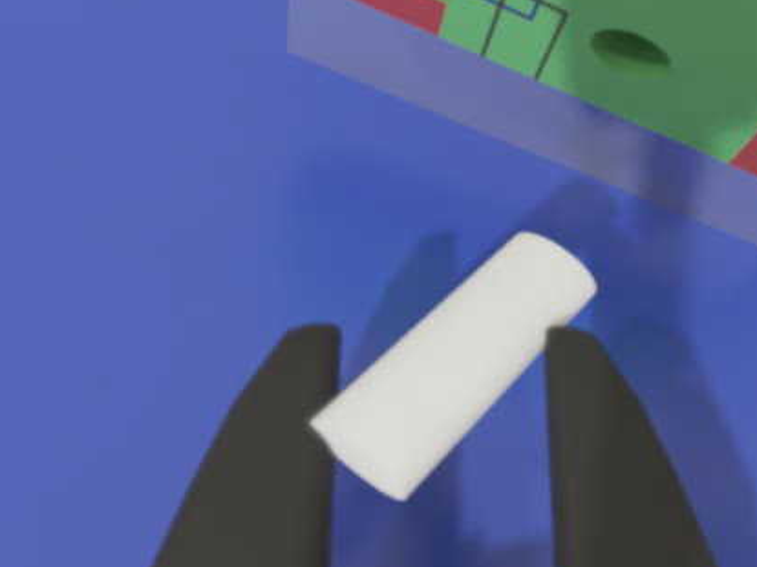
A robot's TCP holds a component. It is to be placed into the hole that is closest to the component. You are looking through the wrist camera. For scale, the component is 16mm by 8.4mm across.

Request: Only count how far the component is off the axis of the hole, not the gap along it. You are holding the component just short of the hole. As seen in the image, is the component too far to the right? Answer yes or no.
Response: No
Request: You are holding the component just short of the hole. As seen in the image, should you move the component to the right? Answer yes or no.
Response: Yes
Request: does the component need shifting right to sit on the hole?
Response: yes
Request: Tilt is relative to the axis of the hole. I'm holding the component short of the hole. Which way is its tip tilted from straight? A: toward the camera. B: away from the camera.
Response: B
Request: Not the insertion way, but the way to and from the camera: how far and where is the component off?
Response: 3 mm too far from the camera
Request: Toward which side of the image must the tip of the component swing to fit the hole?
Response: Left
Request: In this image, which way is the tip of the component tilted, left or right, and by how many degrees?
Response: Right, 25 degrees
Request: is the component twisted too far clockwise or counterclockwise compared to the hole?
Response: counterclockwise
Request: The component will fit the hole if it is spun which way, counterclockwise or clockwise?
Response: clockwise
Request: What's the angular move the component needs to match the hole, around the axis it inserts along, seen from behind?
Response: 13 degrees clockwise
